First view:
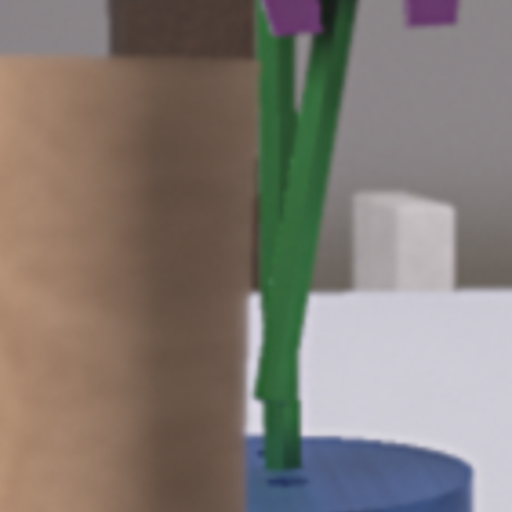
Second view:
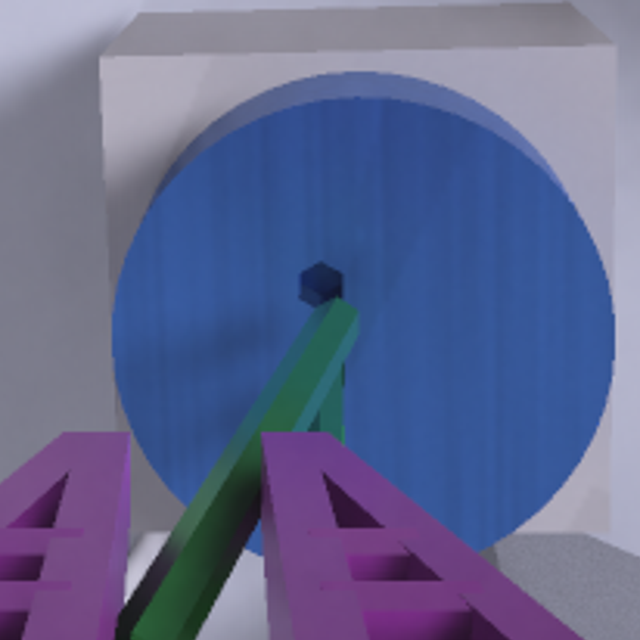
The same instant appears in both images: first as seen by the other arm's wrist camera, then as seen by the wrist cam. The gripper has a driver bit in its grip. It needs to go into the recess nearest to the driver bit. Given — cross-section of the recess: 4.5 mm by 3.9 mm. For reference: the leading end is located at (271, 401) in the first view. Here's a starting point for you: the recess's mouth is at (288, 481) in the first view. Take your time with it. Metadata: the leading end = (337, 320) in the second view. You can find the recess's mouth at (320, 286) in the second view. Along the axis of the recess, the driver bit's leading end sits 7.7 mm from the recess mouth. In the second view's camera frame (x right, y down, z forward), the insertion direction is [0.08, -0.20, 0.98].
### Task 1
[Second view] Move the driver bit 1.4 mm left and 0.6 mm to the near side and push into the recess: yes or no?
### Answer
No. Swing the driver bit's rear end 10° right, pivoting on its leading end. Then make that move, and push it straight in.
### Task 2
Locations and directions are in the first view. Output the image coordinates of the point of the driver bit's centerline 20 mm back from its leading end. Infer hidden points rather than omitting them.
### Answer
(306, 192)
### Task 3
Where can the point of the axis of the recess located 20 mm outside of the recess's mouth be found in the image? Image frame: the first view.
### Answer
(285, 271)
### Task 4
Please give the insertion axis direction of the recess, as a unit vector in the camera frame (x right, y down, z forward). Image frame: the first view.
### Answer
[-0.01, 0.99, 0.15]
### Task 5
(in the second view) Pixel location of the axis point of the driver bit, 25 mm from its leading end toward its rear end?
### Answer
(273, 429)
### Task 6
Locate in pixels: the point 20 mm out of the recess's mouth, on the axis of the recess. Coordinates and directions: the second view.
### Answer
(318, 359)
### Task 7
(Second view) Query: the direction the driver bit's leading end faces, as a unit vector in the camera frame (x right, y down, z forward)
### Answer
[0.25, -0.21, 0.94]
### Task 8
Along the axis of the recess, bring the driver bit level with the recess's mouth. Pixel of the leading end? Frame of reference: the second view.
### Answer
(337, 294)
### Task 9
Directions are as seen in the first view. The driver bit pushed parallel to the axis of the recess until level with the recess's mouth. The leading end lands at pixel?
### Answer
(272, 480)
